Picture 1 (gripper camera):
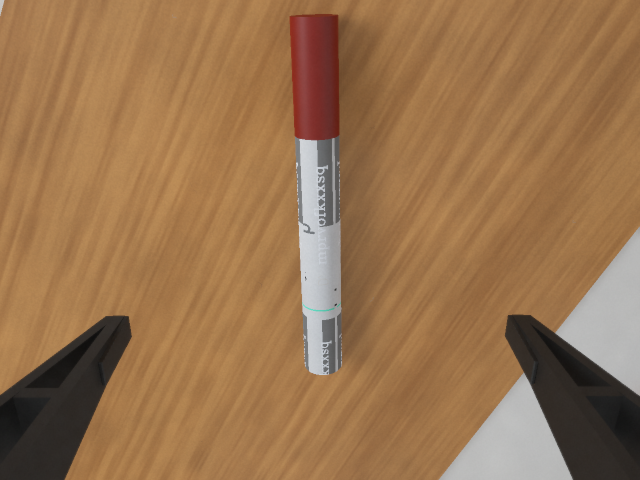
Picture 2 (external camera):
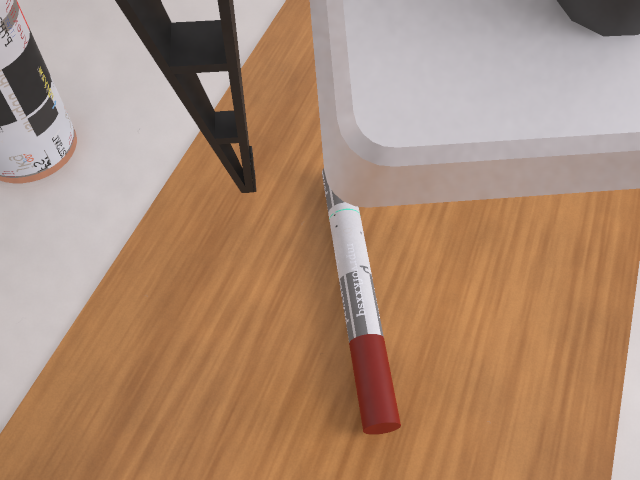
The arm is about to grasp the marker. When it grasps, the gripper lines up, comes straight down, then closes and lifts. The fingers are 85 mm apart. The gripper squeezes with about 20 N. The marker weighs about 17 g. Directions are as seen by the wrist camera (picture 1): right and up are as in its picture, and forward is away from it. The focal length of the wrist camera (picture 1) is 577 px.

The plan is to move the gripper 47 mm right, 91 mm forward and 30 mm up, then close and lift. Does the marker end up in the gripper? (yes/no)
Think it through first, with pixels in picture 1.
Open fingertips: [330, 212] and [551, 212]
Their height above the table: 6 mm
Way in: a finger hits the marker at [319, 214].
Answer: no
